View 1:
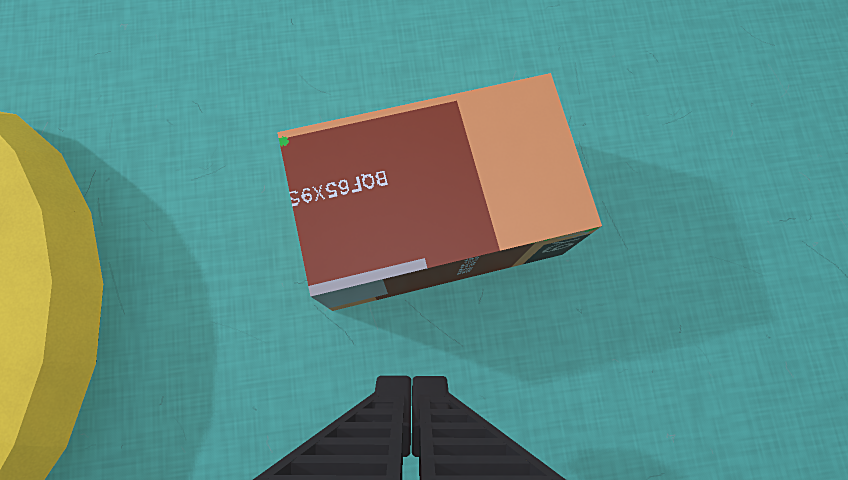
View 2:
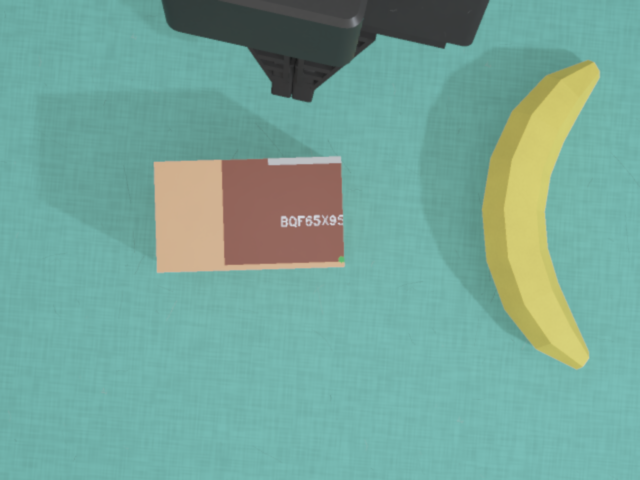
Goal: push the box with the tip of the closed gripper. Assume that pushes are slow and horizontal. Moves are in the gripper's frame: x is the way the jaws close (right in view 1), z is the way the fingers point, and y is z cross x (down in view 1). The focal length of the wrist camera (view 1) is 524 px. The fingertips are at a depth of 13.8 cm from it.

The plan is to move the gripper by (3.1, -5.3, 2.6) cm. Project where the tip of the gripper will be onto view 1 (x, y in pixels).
(519, 179)

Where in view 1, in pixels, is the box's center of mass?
(434, 199)

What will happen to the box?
It slides, and turns counterclockwise by about 25° (seen from above).

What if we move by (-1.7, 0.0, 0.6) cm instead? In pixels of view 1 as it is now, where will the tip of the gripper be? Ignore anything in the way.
(349, 378)

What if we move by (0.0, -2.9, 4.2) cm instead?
(413, 244)

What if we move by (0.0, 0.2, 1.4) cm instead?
(412, 372)

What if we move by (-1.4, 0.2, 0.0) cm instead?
(360, 397)
